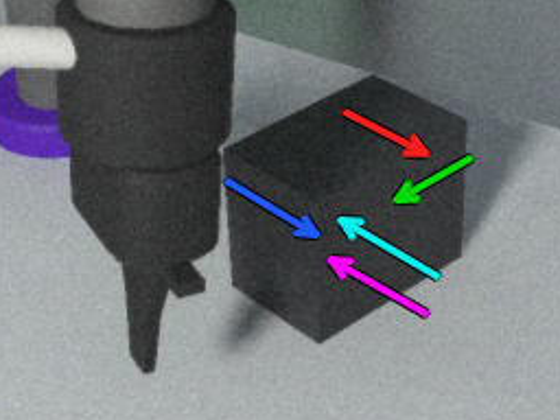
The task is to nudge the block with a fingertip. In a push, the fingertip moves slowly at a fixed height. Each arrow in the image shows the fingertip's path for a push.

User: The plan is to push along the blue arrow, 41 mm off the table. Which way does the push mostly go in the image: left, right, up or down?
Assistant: right

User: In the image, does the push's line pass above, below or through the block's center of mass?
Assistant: Below it

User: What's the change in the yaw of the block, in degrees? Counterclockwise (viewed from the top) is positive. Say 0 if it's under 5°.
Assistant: 42
